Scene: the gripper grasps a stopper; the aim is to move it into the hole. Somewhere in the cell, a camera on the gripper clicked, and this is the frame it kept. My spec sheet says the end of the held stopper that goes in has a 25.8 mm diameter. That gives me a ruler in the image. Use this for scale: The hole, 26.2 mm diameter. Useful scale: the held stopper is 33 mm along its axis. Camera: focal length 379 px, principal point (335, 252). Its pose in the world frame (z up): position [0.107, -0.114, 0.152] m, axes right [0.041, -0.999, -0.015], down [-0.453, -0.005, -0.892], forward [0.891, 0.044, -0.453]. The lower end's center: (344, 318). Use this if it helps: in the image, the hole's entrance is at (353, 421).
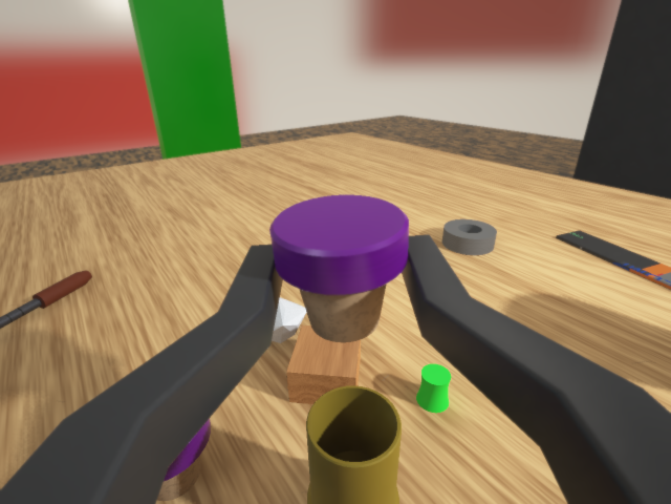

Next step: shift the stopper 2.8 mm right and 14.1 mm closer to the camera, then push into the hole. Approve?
No. Swing the stopper's top 2° right and 2° farther from the camera, pivoting on its lower end. Then make that move, and push it straight in.
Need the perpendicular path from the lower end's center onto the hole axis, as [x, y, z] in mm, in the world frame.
[-14.1, -2.9, 0.0]
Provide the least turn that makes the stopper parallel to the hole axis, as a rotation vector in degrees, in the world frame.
[2, 2, 0]
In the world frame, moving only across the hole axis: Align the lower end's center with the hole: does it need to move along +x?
No
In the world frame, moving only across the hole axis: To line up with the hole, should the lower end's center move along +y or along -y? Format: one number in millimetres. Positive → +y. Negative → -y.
-2.9
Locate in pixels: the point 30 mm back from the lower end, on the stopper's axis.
(339, 229)
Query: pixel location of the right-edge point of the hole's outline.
(397, 421)
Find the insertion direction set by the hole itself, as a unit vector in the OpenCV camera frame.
[0.02, 0.89, 0.45]
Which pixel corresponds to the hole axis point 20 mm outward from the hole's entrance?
(354, 371)
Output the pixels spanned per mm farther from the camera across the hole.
2.8
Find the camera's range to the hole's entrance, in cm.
12.6 cm
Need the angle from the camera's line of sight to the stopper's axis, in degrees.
51°
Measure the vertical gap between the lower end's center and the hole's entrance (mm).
27.6 mm
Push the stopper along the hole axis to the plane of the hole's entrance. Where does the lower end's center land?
(345, 385)
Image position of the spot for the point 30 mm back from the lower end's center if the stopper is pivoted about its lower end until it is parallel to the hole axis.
(344, 227)
